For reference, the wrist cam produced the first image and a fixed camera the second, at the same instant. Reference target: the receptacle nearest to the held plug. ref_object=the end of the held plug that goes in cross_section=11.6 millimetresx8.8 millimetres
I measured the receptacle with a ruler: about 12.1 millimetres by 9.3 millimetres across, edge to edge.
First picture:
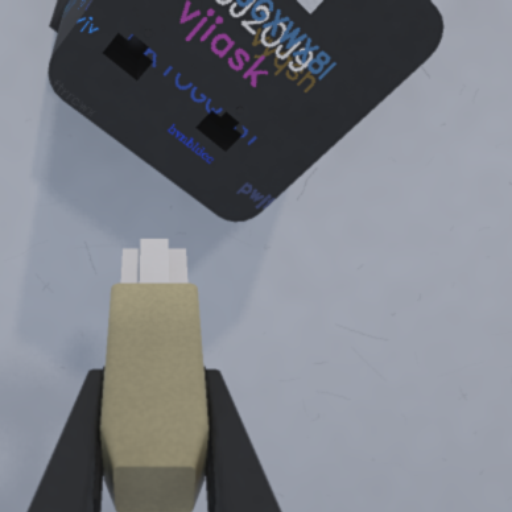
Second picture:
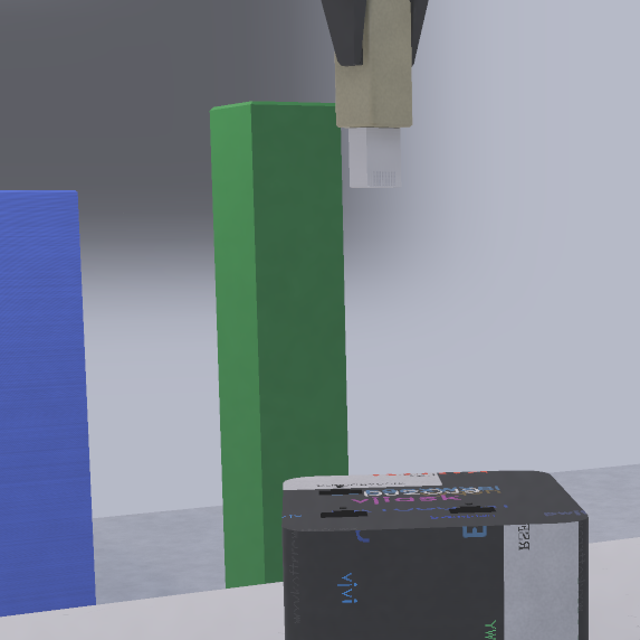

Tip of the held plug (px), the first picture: (154, 262)
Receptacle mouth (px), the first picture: (127, 57)
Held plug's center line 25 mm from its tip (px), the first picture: (154, 354)
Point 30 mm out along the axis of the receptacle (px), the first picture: (124, 104)
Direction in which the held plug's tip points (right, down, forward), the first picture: [0.00, -0.65, 0.76]
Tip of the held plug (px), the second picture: (375, 187)
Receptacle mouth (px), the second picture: (344, 514)
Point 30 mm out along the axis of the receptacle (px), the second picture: (341, 399)
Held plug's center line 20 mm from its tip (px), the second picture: (374, 107)
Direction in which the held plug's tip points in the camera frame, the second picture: [0.01, 0.99, 0.14]
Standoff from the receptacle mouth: 83.9 mm
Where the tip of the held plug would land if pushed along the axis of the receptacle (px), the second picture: (382, 513)
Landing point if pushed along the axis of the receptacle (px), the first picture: (154, 81)
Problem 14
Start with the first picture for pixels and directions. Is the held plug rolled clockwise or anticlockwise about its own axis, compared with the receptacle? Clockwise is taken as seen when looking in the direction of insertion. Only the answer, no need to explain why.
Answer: Anticlockwise
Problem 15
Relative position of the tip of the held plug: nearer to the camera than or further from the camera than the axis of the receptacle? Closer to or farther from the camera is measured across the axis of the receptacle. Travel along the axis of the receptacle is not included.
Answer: Further
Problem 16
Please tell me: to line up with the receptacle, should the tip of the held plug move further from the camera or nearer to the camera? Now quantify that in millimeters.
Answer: 6.5 mm nearer
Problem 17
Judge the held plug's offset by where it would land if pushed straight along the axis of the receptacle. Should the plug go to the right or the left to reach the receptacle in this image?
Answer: The left
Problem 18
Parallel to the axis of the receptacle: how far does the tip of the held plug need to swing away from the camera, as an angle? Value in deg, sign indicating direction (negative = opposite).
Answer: 0
